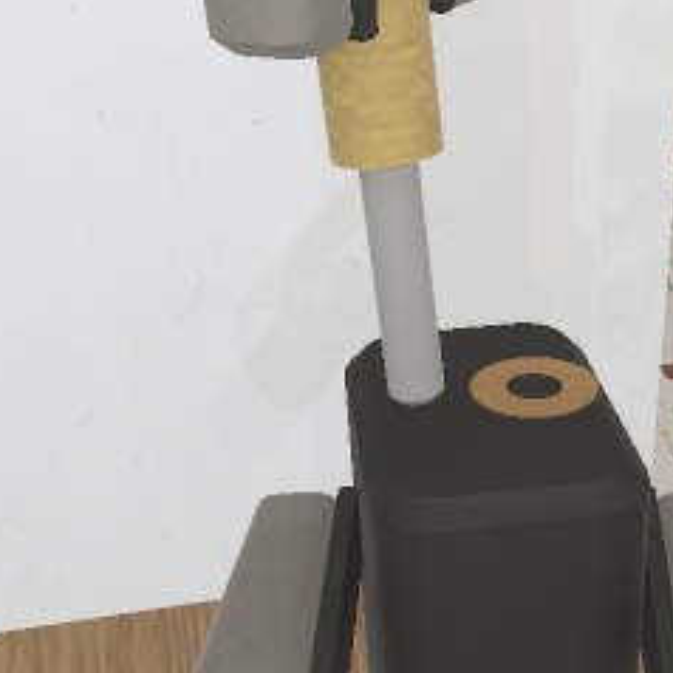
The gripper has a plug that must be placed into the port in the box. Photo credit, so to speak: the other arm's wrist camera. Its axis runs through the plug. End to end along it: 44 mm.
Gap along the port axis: 2.5 mm
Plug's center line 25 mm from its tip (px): (374, 50)
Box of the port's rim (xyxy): [506, 373, 562, 399]
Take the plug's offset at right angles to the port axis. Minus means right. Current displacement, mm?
8.6 mm
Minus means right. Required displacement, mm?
-8.6 mm
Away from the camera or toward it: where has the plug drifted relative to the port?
Toward it
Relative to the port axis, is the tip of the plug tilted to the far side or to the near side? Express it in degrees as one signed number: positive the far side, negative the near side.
-3
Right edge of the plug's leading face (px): (437, 394)
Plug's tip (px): (417, 396)
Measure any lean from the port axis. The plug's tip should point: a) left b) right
a
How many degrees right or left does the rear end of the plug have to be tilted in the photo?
4° right.
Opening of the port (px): (534, 386)
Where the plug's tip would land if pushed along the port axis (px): (419, 426)
